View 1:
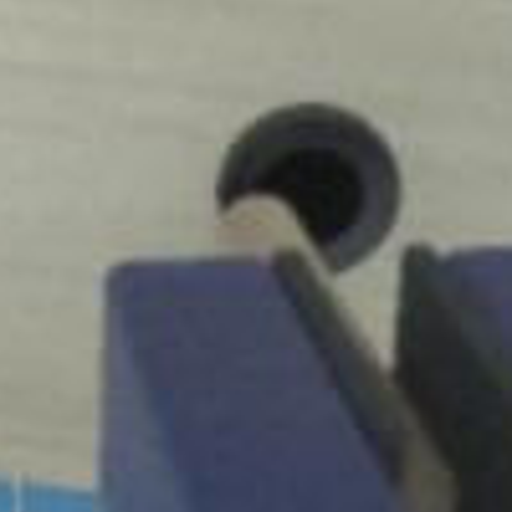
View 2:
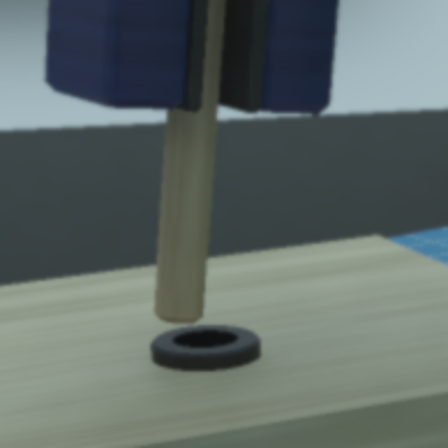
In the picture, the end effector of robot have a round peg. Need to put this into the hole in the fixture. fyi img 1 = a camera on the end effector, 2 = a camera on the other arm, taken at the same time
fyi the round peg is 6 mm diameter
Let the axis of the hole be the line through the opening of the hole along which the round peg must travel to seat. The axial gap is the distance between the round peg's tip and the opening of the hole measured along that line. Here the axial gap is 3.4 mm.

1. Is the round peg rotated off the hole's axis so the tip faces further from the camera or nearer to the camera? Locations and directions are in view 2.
Nearer
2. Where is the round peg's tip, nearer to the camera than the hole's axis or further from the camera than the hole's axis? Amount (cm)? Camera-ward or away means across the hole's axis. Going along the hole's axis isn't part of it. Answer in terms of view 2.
0.31 cm nearer
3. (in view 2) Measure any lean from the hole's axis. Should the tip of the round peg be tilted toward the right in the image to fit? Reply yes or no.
yes
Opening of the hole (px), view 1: (309, 198)
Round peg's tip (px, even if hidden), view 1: (253, 229)
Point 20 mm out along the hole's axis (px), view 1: (338, 306)
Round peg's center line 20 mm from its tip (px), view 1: (317, 344)
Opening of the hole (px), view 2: (205, 338)
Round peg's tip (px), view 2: (178, 320)
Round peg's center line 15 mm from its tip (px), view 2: (186, 196)
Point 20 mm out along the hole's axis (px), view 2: (197, 178)
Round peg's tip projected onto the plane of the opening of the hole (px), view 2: (179, 347)
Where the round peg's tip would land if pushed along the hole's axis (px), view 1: (250, 212)
